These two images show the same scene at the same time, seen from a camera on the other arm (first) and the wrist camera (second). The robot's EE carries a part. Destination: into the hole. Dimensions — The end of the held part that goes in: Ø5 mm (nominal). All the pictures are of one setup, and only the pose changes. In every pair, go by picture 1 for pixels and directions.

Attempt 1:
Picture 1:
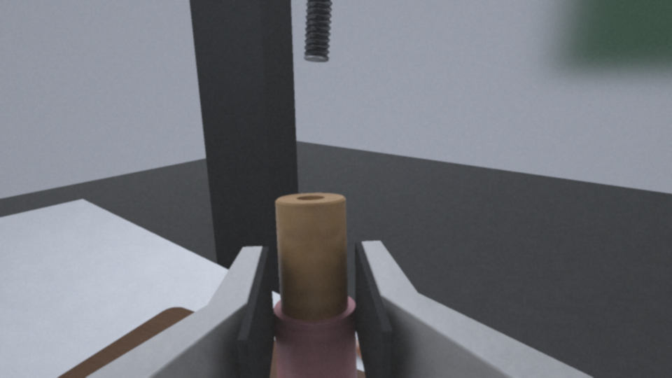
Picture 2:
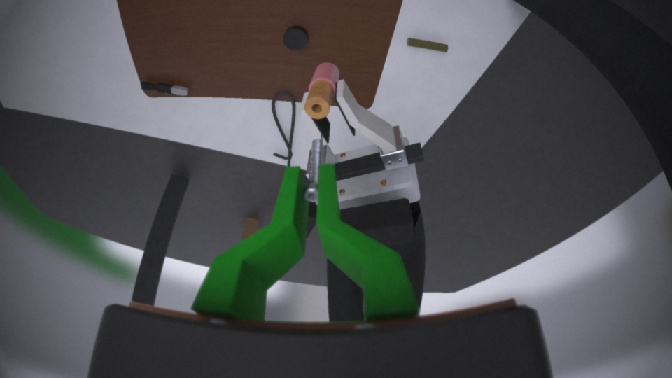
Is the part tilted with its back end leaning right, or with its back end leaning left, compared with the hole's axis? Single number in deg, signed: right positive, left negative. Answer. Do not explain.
+5

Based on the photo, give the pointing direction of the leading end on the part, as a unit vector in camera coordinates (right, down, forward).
[-0.06, 0.99, 0.15]

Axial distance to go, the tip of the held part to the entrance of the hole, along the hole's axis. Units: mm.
27.1 mm

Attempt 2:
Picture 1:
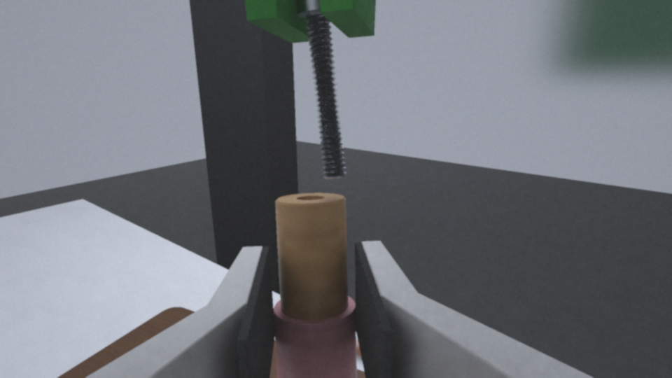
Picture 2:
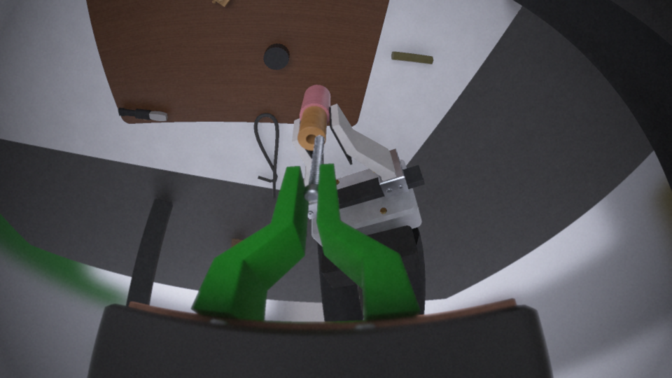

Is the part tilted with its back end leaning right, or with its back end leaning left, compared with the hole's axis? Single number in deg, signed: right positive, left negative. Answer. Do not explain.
-5

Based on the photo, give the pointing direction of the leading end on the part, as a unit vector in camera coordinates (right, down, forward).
[0.11, 0.97, 0.23]

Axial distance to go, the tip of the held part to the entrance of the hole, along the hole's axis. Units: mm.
4.1 mm

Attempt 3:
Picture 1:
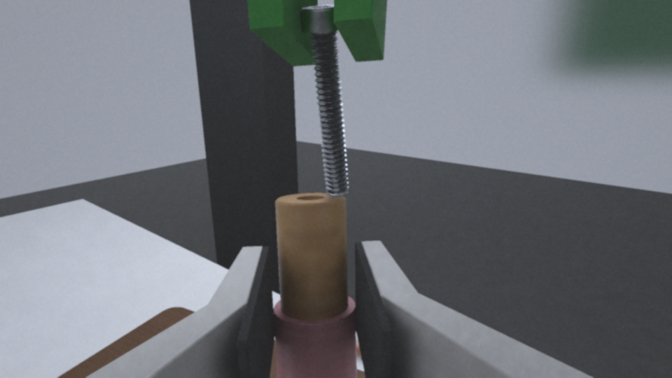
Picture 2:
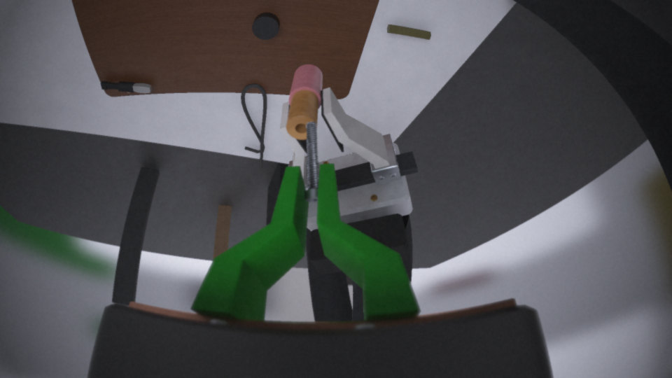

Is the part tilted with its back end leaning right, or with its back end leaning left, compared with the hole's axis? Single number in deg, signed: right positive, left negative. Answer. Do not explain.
-4

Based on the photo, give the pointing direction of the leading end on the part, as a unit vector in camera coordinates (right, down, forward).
[0.08, 0.88, 0.47]

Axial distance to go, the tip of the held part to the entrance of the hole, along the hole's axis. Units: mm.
0.9 mm
